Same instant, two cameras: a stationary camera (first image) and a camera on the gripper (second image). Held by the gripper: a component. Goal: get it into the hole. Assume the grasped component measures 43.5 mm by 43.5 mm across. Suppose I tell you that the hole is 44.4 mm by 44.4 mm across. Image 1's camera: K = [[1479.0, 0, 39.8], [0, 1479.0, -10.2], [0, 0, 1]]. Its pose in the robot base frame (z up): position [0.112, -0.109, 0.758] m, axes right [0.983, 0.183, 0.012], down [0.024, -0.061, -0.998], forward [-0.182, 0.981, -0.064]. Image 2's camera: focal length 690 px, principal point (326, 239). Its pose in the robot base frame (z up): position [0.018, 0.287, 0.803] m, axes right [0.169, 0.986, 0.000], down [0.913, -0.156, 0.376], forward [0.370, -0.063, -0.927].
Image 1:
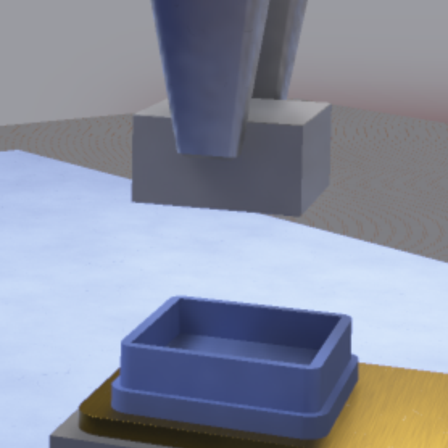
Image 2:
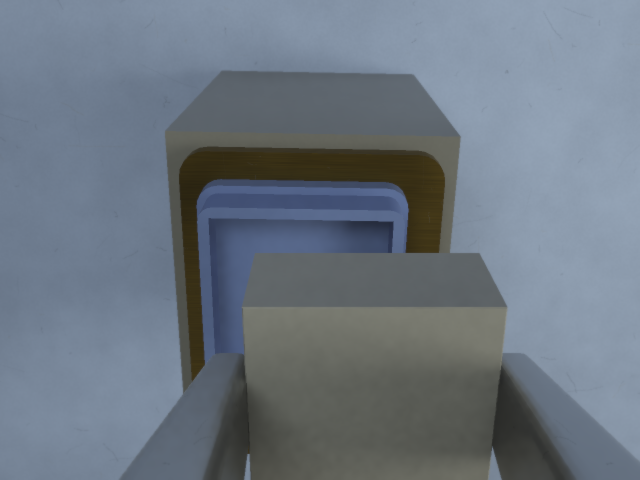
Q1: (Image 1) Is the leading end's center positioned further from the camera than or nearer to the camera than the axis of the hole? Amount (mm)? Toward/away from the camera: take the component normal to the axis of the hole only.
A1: 15.2 mm further

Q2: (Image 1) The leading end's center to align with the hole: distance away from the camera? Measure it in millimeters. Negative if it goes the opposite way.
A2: -15.2

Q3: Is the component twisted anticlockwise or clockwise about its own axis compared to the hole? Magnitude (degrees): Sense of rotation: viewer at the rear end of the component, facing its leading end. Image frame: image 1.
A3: 1.1 deg anticlockwise

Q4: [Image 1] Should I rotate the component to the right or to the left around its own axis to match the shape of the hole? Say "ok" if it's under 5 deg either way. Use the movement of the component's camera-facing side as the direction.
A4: ok
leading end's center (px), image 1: (233, 193)
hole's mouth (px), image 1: (240, 329)
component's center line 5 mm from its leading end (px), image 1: (234, 175)
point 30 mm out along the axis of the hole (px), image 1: (242, 213)
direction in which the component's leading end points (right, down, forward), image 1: [-0.01, 1.00, 0.06]
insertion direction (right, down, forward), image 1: [-0.01, 1.00, 0.06]
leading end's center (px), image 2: (364, 349)
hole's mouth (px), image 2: (300, 302)
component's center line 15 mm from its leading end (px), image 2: (369, 392)
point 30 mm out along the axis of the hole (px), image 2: (295, 367)
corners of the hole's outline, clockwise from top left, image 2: (208, 218), (393, 221), (384, 378), (216, 376)
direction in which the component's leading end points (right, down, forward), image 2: [0.00, -0.38, 0.93]
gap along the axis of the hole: 32.0 mm
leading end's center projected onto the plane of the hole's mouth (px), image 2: (358, 282)
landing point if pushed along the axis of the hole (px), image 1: (231, 312)
